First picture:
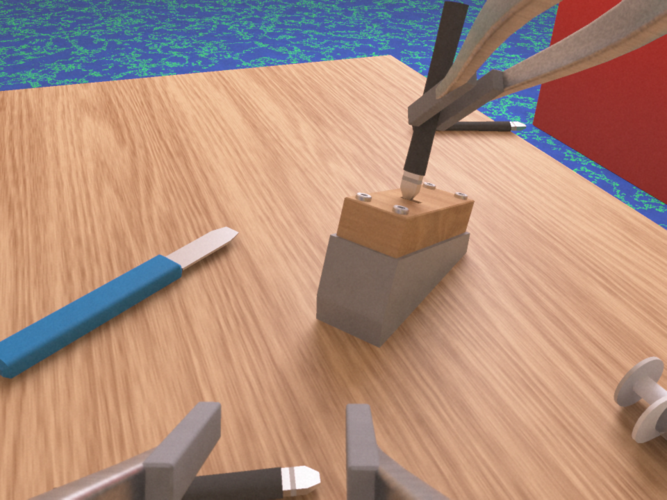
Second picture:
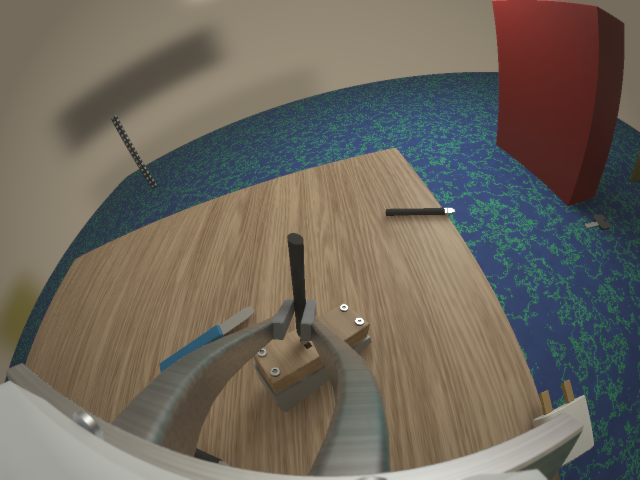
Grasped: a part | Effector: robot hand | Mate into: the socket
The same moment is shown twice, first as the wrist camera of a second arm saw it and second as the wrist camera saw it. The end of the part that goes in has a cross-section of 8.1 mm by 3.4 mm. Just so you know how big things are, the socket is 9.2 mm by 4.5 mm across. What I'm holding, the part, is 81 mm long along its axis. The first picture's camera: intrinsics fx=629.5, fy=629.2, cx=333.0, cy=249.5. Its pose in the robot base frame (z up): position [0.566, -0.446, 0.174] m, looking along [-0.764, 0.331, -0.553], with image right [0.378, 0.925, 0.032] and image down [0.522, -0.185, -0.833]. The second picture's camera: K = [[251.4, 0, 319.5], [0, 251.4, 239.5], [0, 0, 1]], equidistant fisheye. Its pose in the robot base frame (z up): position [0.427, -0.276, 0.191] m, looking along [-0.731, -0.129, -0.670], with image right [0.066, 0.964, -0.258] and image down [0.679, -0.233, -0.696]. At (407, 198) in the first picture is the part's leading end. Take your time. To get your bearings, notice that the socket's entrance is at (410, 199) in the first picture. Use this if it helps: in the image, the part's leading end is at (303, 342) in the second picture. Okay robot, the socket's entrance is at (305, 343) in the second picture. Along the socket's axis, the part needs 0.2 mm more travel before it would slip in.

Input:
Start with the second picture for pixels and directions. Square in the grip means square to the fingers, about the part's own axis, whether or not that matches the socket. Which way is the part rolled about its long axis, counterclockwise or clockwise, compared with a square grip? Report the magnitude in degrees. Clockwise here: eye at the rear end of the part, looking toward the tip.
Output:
29° counterclockwise
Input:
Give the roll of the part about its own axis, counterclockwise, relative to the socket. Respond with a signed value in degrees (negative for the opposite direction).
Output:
-9
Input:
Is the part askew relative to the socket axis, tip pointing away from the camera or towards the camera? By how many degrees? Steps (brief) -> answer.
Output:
Tip at (303, 342)
50 mm back along its center line: (298, 288)
If it were straight, that would be at (299, 288)
The difference has a component of 0.1 px away from the camera
At about 1.31 px/mm, that's 0.1 / 1.31 = 0.1 mm
Its rear end leans asin(0.1 / 50) = 0° that way
=> 0°
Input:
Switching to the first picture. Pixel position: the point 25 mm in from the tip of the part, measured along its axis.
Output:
(421, 142)
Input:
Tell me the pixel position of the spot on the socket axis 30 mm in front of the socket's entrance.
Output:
(428, 131)
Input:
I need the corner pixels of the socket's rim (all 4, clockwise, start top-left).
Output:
(399, 197), (403, 196), (422, 202), (418, 203)
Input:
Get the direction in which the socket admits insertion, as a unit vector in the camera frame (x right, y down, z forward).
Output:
[-0.21, 0.93, 0.30]
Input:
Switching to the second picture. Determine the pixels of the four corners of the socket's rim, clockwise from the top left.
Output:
(299, 340), (304, 336), (312, 346), (307, 349)
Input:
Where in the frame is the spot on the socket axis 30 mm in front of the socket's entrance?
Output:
(303, 314)
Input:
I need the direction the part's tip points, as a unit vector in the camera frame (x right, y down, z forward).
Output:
[0.00, 0.84, 0.54]
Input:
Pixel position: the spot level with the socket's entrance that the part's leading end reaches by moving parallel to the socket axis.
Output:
(303, 342)
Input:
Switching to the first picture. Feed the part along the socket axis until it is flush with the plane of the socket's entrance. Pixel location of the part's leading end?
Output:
(407, 199)
